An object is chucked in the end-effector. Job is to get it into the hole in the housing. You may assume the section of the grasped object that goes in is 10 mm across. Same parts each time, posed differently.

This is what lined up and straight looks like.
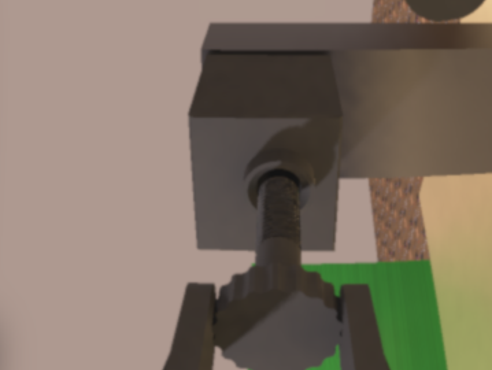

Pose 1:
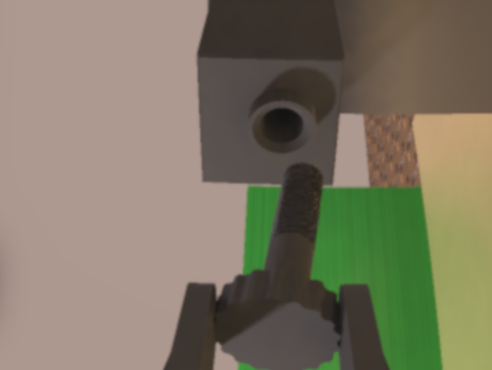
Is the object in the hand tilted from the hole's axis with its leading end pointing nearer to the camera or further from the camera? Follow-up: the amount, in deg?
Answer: further, 1°
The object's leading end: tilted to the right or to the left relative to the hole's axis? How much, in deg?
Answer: right, 7°
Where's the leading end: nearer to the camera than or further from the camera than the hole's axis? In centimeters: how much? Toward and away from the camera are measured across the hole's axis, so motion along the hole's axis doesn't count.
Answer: further, 0.35 cm
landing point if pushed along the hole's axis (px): (302, 140)

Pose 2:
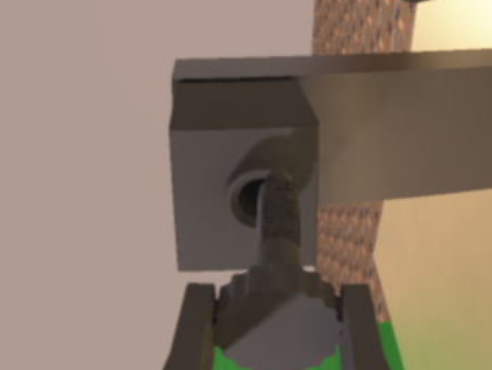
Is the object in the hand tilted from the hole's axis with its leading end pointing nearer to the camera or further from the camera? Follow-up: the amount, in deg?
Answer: nearer, 7°
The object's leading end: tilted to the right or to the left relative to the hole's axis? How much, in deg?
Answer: right, 8°
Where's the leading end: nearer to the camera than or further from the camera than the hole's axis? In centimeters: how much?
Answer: nearer, 0.21 cm
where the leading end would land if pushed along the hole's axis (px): (278, 190)

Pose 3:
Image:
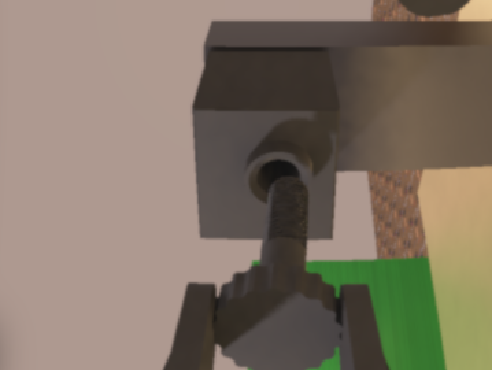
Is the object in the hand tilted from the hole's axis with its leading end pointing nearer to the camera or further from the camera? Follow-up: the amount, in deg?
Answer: 0°
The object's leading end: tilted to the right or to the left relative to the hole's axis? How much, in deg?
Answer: right, 3°
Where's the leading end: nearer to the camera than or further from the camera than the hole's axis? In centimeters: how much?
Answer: nearer, 0.14 cm
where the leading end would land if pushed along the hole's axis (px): (288, 177)

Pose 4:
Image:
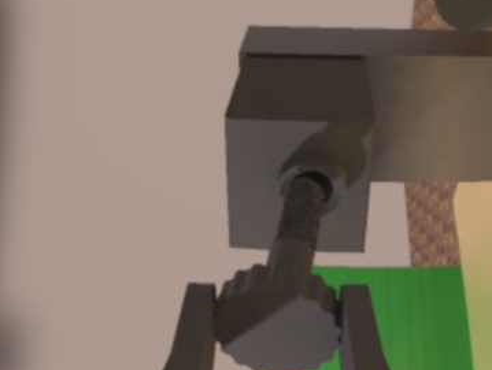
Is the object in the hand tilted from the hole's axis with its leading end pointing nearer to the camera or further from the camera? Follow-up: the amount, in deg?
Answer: 0°
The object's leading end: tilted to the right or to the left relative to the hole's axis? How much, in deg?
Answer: right, 4°
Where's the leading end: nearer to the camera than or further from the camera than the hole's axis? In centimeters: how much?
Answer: nearer, 0.20 cm
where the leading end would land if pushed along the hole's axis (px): (304, 186)

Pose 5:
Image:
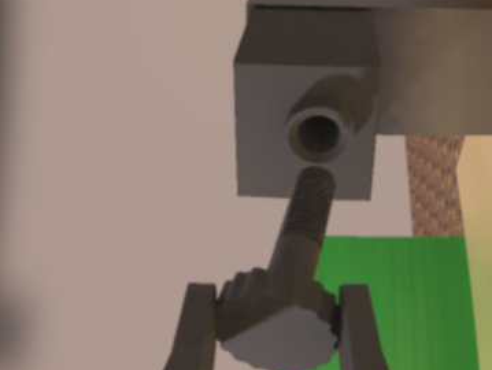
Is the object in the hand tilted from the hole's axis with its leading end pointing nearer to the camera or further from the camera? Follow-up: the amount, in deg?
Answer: nearer, 4°
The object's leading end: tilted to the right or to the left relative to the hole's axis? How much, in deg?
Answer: right, 8°
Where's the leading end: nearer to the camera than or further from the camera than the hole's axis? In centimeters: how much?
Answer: further, 0.50 cm
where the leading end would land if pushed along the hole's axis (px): (317, 154)
